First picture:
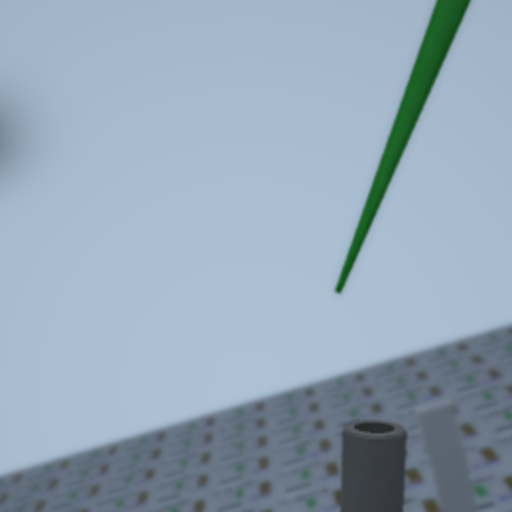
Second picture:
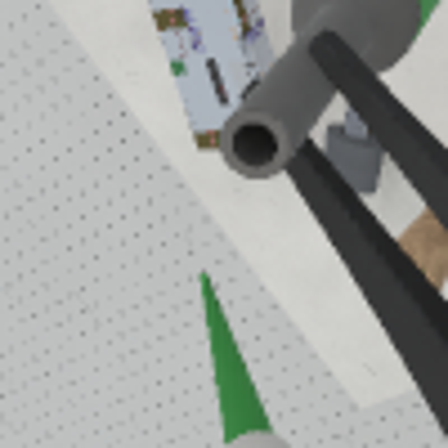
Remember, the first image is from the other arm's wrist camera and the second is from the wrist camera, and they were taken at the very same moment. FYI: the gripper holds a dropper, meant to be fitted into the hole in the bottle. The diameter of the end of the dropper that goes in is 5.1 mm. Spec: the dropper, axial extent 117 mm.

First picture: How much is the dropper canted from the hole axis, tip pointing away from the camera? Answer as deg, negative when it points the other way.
+6.4
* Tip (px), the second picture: (203, 276)
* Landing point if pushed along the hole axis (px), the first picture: (334, 441)
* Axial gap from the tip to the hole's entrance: 21 mm
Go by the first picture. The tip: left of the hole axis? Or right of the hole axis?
Left
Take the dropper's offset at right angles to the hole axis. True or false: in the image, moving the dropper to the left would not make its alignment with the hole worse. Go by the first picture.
False
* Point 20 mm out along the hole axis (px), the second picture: (212, 199)
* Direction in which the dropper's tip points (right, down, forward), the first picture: [-0.32, 0.88, 0.36]
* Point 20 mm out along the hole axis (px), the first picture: (379, 290)
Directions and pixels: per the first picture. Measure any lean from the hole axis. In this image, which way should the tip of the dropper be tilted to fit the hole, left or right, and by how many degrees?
Right, 20.1 degrees
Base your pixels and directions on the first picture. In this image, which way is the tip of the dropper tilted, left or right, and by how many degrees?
Left, 20.1 degrees
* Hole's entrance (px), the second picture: (254, 145)
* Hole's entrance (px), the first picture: (374, 427)
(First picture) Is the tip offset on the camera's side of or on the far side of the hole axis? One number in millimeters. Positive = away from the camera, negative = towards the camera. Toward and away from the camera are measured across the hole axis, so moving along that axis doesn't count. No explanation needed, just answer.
-8
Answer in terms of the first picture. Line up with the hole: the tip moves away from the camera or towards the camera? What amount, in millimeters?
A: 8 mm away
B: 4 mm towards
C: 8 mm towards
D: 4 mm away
A
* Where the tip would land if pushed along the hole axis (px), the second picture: (246, 216)
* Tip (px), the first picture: (337, 292)
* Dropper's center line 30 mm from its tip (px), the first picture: (429, 60)
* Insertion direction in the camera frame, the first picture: [0.00, 0.97, 0.22]
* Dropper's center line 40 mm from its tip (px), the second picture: (240, 405)
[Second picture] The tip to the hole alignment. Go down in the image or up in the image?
Up
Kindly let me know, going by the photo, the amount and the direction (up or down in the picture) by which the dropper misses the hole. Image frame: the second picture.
Down, 10 mm
